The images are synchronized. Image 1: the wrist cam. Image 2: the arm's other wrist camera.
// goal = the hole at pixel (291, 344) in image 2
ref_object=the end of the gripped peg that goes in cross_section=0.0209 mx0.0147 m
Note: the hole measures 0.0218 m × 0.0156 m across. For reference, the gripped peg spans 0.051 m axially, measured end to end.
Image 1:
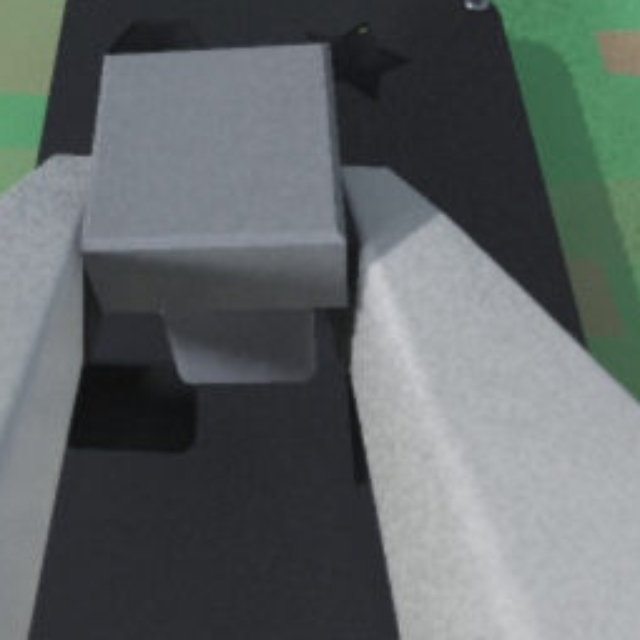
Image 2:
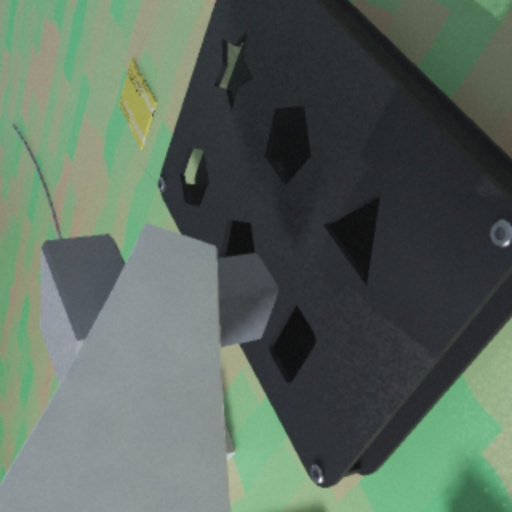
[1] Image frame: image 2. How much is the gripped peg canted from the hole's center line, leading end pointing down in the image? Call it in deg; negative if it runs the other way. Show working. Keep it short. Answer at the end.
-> Leading end at (257,296)
50 mm back along its center line: (60,333)
If it were straight, that would be at (62,309)
The difference has a component of 22.6 px down in the image
At about 4.55 px/mm, that's 22.6 / 4.55 = 5.0 mm
Its back end leans asin(5.0 / 50) = 6° that way, so its leading end points up in the image
Answer: -6
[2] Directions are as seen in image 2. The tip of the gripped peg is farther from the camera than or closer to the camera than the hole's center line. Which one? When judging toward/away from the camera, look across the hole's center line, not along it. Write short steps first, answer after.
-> Image 2: leading end at (257,296), hole at (291,344)
Image 1: leading end at (246,336), hole at (131,403)
Let g be the gap along the axis, d the offset away from image 2's camera, and s the offset downward in image 2
s ≈ -14.1 mm
In image 2 it looks 7.4 mm out along the axis: 0.82 g + 0.57 d + 0.03 s = 7.4
In image 1 it looks 18.4 mm across the axis (right is positive): -0.68 d - 0.74 s = 18.4
Solving: g = 17.7 mm, d = -11.7 mm
Answer: Closer
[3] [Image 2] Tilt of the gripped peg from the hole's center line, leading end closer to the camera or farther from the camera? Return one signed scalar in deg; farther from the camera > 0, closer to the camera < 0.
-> -5
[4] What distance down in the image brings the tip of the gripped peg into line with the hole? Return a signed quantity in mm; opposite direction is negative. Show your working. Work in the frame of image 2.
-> Leading end at (257,296), hole at (291,344)
Gap along the axis ≈ 17.8 mm
Pushed straight in, it lands at (310,293)
Its miss has a component of 48.7 px up in the image
Scale that way ≈ 3.45 px/mm
Offset = 48.7 / 3.45 = 14.1 mm
Answer: 14.1
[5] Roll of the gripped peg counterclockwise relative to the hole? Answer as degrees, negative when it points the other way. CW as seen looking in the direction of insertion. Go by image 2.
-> 0
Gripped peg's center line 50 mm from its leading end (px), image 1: (213,139)
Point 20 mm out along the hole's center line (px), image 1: (127,345)
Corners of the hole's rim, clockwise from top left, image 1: (71,357), (198,362), (195,454), (59,448)
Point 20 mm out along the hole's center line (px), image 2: (232,351)
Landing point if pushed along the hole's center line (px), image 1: (240,388)
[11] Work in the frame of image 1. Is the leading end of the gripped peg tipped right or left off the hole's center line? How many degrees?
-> Right, 8°
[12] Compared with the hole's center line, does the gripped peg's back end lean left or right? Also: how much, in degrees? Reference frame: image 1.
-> Left, 8°
